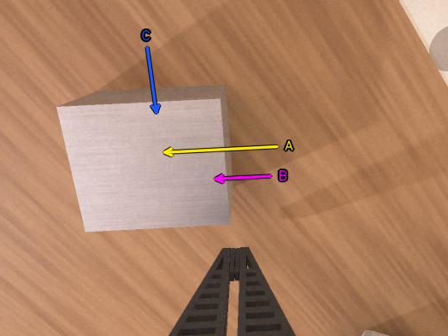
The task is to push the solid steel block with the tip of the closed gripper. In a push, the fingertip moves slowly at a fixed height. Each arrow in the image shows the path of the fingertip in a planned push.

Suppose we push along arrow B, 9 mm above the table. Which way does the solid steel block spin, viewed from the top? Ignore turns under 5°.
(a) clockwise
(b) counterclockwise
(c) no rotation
a
